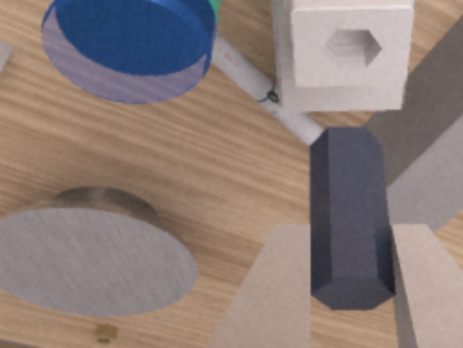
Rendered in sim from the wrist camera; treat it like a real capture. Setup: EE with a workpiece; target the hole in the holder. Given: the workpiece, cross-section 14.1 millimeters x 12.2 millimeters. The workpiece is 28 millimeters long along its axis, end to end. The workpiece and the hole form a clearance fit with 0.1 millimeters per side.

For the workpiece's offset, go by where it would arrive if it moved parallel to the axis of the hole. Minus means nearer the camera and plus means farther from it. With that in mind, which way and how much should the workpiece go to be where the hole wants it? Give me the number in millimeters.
-1.4 mm

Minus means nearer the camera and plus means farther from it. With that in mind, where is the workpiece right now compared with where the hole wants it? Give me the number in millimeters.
+1.4 mm

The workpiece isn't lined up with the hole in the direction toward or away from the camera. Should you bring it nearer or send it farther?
Nearer

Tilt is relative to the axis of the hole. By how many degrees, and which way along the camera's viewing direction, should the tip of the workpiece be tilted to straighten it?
3° away from the camera

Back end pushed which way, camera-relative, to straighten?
Toward the camera.

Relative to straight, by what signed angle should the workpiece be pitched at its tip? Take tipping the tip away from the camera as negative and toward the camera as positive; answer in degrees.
-3°

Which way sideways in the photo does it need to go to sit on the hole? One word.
right

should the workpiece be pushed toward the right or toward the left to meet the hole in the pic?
toward the right

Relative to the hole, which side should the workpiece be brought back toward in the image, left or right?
Right
